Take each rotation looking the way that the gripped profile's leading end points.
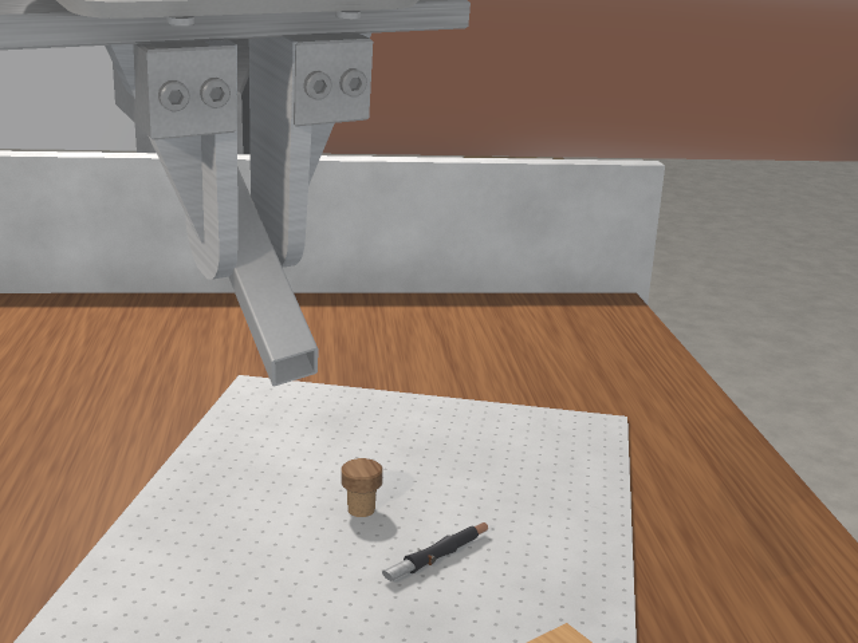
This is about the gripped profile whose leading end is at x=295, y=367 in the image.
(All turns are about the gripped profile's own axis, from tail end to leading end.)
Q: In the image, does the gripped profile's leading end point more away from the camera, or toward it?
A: Toward
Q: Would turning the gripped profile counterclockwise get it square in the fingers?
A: Yes
